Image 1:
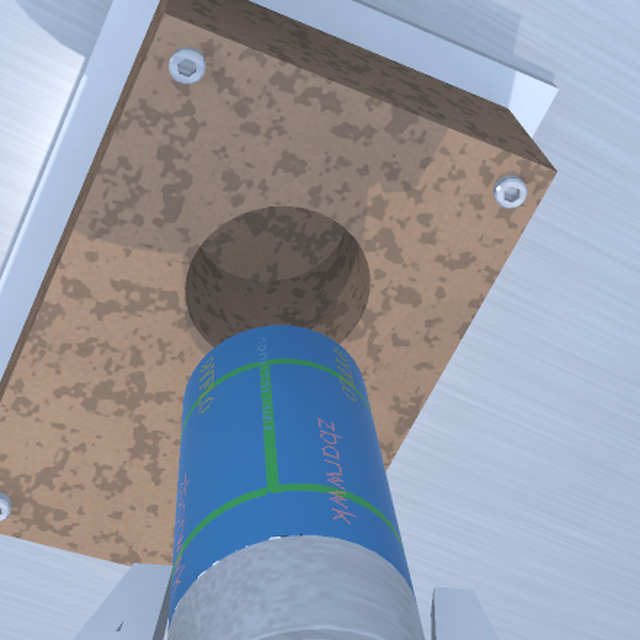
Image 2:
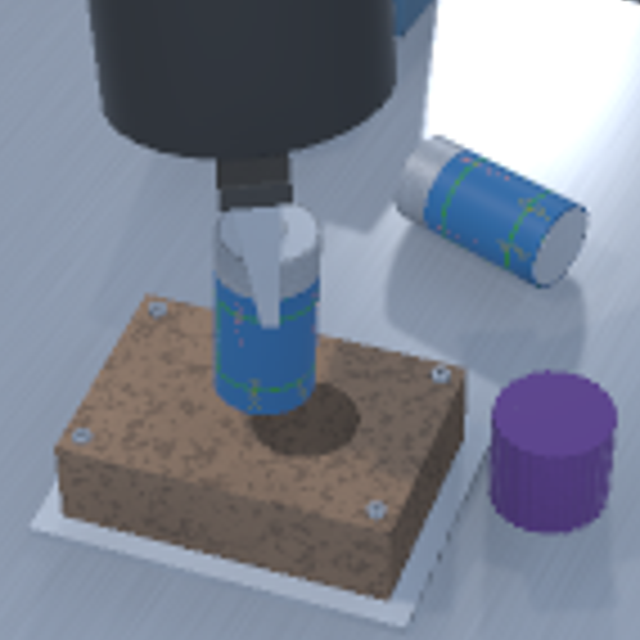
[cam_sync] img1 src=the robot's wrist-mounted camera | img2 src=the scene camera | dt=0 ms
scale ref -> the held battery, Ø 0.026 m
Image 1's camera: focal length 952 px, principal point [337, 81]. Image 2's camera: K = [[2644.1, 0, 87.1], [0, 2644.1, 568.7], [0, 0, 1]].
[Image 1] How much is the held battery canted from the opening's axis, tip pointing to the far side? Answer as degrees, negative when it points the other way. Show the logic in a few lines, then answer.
If it were straight, the held battery would be seen about 39° from end-on
It's seen about 36° from end-on
Its back end leans 39 - 36 = 3° to the near side, so its tip points to the far side
Final answer: 3

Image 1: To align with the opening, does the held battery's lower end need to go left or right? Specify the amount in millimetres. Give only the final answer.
right, 2.1 mm

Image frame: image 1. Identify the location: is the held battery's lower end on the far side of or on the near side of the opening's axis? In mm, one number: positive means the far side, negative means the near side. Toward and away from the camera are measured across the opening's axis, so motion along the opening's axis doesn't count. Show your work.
Image 1: tip at [275, 404], opening at [278, 289]
Image 2: tip at [263, 380], opening at [305, 419]
Let g be the gap along the axis, d the offset away from image 1's camera, and s the offset to the right in image 1
s ≈ -2.1 mm
In image 1 it looks 15.8 mm out along the axis: 0.53 g + 0.84 d + 0.01 s = 15.8
In image 2 it looks 10.0 mm out along the axis: 0.71 g - 0.1 d - 0.7 s = 10.0
Solving: g = 13.5 mm, d = 10.3 mm
Final answer: 10.3
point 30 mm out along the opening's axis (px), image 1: [293, 422]
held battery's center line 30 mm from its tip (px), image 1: [289, 570]
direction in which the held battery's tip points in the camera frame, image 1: [-0.11, -0.30, 0.95]
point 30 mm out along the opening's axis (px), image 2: [304, 333]
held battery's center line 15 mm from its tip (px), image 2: [265, 337]
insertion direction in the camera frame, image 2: [0.07, 0.67, 0.74]
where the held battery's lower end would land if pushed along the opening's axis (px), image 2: [265, 418]
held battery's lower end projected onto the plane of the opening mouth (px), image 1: [270, 347]

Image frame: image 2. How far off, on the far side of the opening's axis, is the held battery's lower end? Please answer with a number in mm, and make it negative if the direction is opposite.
0.8

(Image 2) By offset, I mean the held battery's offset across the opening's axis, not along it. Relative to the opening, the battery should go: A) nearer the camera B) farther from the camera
A

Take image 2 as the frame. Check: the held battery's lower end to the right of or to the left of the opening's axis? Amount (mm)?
left, 10.4 mm

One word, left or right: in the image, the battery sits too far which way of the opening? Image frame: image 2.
left
